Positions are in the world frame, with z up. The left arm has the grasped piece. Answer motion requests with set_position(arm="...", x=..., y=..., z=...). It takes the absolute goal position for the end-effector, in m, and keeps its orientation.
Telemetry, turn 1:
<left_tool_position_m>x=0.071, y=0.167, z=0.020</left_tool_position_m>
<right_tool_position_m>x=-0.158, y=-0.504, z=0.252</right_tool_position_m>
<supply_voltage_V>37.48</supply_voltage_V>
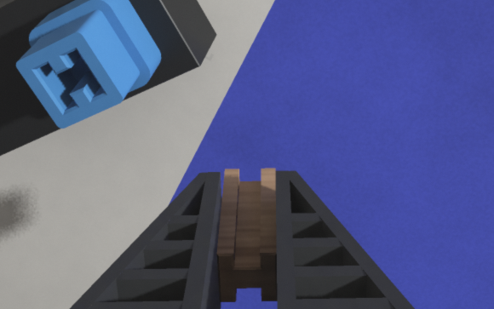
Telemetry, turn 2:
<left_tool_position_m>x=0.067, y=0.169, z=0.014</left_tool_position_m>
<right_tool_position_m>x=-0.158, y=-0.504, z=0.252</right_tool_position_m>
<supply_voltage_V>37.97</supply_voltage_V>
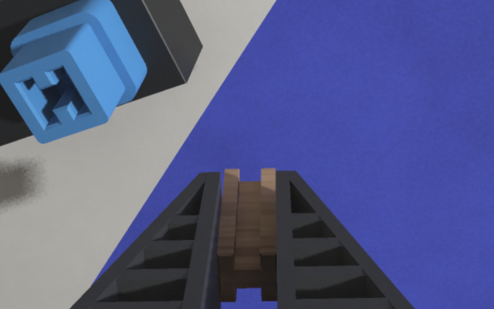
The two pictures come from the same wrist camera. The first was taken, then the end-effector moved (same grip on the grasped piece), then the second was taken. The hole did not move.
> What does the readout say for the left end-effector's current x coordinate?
0.067 m
